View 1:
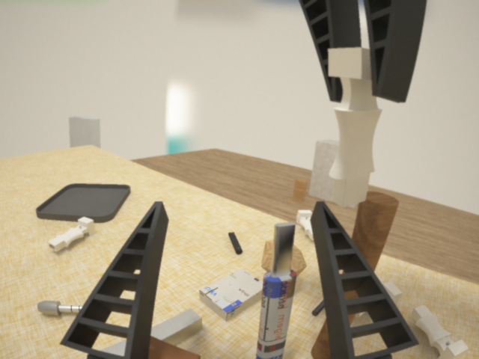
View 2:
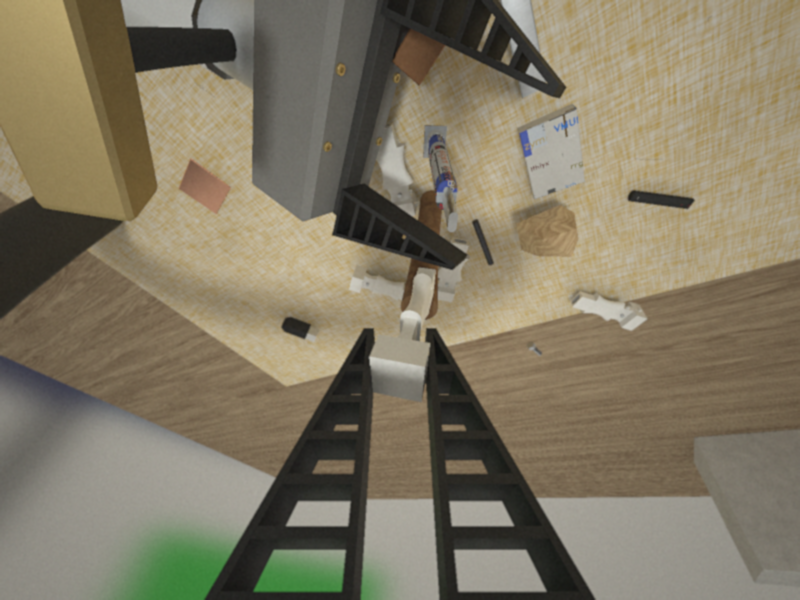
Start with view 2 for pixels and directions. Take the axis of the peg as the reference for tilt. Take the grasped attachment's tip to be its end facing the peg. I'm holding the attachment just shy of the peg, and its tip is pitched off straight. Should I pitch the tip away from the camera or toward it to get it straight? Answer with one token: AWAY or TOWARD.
TOWARD

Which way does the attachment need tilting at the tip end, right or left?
Left

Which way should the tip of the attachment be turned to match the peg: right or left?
Left

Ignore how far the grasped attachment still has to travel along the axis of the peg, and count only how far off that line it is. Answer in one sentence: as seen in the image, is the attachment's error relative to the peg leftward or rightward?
Its error is leftward.

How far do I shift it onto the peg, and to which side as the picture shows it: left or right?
17.9 mm to the right

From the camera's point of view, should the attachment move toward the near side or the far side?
Toward the near side.

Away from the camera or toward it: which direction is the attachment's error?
Away from the camera.
